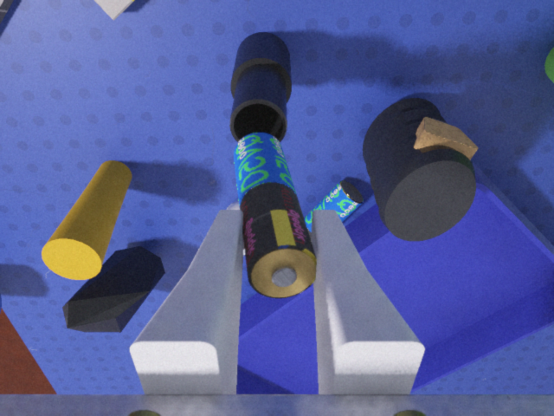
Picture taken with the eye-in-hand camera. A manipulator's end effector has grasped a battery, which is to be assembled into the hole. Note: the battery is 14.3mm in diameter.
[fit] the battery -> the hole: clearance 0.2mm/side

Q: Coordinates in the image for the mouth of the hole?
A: (258, 126)
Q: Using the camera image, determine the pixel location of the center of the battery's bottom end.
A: (258, 154)
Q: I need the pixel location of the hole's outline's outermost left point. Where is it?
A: (233, 124)
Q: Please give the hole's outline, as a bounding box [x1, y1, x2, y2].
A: [233, 103, 283, 148]
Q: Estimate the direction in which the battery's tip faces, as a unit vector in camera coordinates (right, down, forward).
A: [-0.14, -0.56, 0.81]
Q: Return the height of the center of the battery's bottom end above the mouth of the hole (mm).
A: 8 mm
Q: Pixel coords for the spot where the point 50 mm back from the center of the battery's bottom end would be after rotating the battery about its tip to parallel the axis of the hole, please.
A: (249, 285)
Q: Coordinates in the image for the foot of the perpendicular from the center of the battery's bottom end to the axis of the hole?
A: (257, 140)
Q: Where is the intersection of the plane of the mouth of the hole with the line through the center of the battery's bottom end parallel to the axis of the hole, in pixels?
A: (259, 140)
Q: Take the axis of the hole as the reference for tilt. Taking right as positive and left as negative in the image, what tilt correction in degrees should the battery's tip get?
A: 8°
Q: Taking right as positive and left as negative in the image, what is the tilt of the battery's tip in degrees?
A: -8°
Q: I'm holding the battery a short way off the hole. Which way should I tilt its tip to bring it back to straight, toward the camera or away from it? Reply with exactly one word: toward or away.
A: toward
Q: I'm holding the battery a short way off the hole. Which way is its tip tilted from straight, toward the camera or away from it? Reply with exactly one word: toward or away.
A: away
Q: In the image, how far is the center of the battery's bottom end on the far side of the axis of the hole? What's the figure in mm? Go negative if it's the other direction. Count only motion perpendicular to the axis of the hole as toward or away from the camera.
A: +4
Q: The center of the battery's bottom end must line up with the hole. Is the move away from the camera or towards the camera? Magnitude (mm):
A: towards, 4 mm
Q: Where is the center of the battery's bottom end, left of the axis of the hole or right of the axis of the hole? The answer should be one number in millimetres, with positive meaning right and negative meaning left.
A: +1
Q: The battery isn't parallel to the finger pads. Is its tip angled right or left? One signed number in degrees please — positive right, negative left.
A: -8
